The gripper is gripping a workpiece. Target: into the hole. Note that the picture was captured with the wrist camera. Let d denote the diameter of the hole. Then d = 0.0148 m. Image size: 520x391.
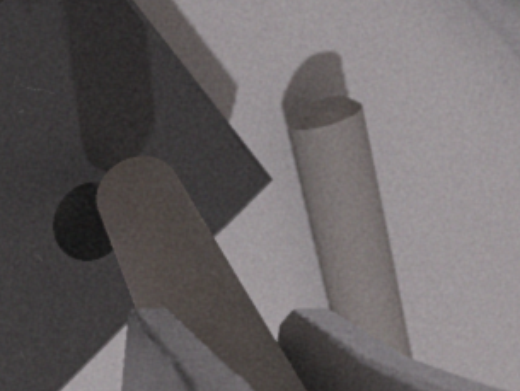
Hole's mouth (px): (91, 222)
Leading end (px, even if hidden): (135, 189)
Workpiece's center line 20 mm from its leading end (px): (161, 244)
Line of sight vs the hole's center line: 27 deg
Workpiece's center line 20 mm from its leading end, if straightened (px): (196, 211)
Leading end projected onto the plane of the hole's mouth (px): (109, 180)
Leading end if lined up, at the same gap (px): (114, 233)
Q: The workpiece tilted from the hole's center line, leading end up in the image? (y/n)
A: Yes
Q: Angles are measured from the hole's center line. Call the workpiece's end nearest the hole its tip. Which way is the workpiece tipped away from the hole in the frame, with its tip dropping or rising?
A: rising
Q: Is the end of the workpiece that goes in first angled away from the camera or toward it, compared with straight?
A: away
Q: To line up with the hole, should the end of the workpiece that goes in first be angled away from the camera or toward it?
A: toward
